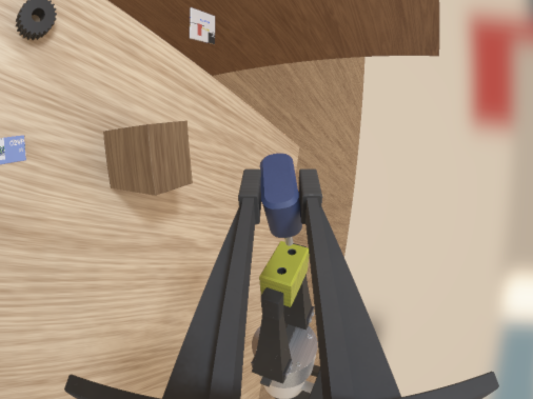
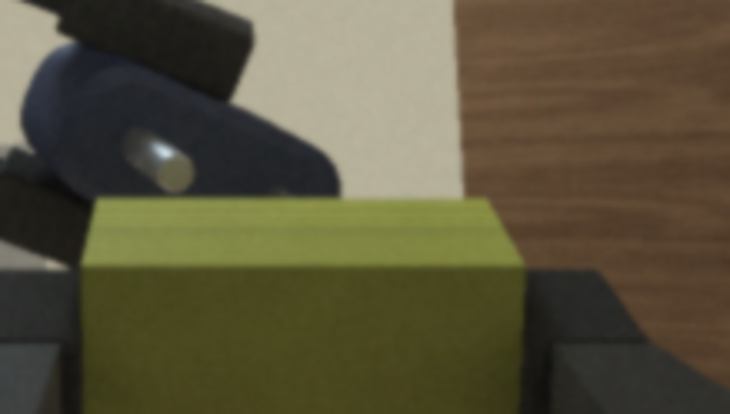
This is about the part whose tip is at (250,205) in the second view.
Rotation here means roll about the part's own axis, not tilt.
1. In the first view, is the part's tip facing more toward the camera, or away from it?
Away

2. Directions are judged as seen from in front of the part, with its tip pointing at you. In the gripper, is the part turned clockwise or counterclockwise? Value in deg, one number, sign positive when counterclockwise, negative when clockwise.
-4

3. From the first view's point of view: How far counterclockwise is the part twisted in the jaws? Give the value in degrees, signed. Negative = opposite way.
4
